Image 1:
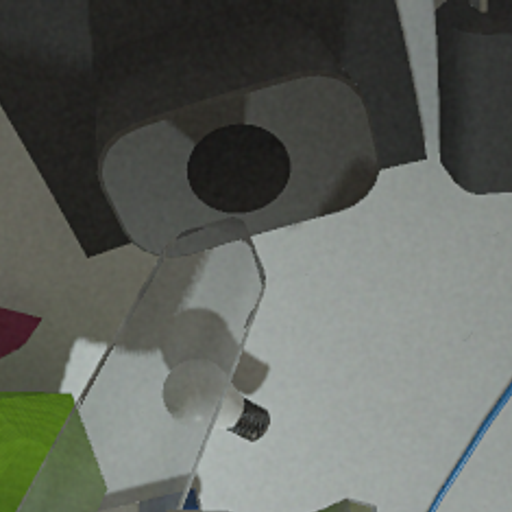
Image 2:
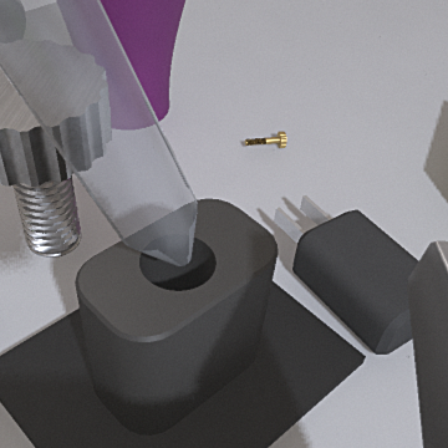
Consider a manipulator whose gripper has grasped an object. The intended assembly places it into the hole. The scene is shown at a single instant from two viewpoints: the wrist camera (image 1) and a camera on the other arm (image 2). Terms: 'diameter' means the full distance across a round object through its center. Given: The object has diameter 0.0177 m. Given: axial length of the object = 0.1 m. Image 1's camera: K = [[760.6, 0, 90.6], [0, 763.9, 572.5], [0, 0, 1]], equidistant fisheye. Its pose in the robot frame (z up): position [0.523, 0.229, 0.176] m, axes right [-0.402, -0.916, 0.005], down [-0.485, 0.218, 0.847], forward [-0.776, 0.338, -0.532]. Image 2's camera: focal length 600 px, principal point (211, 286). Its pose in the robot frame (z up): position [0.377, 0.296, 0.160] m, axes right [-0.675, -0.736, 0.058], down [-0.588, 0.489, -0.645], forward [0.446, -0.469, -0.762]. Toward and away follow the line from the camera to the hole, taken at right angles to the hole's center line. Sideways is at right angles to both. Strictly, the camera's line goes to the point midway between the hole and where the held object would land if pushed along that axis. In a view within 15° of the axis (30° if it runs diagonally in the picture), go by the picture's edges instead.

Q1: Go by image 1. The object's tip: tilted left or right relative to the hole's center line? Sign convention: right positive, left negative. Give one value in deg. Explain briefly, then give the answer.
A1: Tip at (234, 227)
50 mm back along its center line: (146, 413)
If it were straight, that would be at (285, 432)
The difference has a component of 128.7 px left
At about 7.51 px/mm, that's 128.7 / 7.51 = 17.1 mm
Its rear end leans asin(17.1 / 50) = 20° that way, so its tip points right
Answer: +20
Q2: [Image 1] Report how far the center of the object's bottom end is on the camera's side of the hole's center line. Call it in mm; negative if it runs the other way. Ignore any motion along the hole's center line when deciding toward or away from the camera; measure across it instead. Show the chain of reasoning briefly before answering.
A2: Image 1: tip at (234, 227), hole at (239, 170)
Image 2: tip at (182, 258), hole at (177, 261)
Let g be the gap along the axis, d the offset away from image 1's camera, and s the offset to the right in image 1
s ≈ -3.8 mm
In image 1 it looks 9.7 mm out along the axis: 0.49 g + 0.87 d + 0.02 s = 9.7
In image 2 it looks 0.7 mm out along the axis: 0.68 g - 0.57 d + 0.46 s = 0.7
Solving: g = 8.8 mm, d = 6.3 mm
Answer: -6.3
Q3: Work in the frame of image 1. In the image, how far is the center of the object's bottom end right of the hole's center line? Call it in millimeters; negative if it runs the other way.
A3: -3.8
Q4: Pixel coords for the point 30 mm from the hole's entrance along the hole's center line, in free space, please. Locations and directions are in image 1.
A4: (268, 261)
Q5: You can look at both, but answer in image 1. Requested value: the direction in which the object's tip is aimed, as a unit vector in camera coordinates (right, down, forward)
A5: [0.36, -0.79, 0.49]
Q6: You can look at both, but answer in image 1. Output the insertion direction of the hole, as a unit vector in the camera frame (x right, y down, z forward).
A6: [-0.01, -0.85, 0.53]
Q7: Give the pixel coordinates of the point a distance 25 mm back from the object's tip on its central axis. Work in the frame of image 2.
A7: (139, 187)
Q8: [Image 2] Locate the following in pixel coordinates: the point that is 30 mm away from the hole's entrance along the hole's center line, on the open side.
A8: (180, 164)
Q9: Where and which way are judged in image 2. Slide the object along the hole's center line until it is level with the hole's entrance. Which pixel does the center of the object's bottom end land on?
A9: (181, 283)
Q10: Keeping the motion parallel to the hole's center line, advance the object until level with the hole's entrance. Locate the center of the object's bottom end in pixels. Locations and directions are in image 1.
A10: (227, 202)
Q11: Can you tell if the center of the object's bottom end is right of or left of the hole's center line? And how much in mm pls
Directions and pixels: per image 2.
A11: 1.0 mm right
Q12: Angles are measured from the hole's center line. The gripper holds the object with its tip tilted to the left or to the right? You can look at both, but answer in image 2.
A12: The tip is tilted to the right.
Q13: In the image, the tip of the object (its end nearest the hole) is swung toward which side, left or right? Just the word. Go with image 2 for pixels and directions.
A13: right
